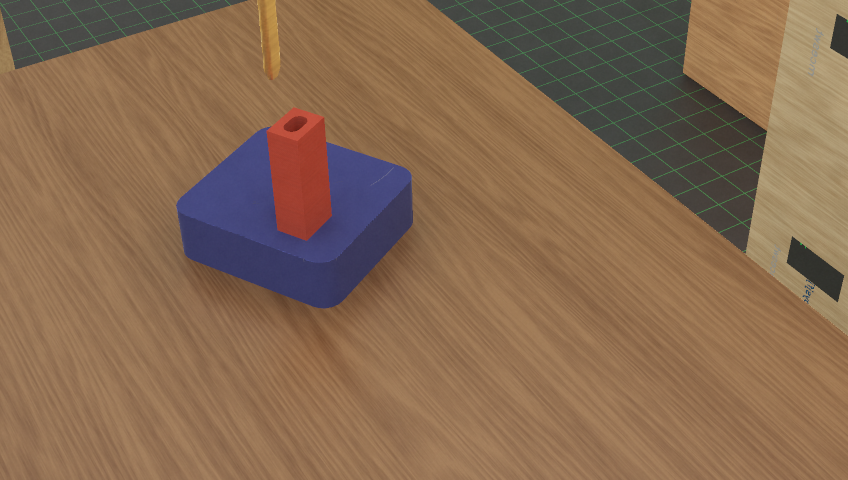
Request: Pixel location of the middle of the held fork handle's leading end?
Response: (273, 76)
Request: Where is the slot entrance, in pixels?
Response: (295, 123)
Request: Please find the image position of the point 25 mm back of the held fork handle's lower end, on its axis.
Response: (268, 19)
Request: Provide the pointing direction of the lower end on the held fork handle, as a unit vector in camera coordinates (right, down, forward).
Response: [0.00, 0.76, 0.65]
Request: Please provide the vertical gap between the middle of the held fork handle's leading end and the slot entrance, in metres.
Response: 0.0137 m
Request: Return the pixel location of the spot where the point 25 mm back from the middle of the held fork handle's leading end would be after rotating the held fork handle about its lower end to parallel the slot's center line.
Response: (267, 18)
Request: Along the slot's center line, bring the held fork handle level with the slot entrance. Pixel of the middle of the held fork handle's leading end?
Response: (276, 107)
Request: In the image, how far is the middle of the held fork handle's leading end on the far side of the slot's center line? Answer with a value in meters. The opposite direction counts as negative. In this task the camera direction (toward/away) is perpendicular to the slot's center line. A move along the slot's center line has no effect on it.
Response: +0.0126
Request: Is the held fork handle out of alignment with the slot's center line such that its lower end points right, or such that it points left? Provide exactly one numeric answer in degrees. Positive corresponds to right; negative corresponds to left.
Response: -1
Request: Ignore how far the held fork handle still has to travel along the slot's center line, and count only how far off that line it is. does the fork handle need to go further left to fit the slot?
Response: no
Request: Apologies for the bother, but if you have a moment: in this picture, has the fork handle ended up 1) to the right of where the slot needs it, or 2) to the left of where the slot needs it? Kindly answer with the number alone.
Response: 2
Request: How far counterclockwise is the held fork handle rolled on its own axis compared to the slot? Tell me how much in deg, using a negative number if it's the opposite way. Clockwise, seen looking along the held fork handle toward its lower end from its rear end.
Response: 0
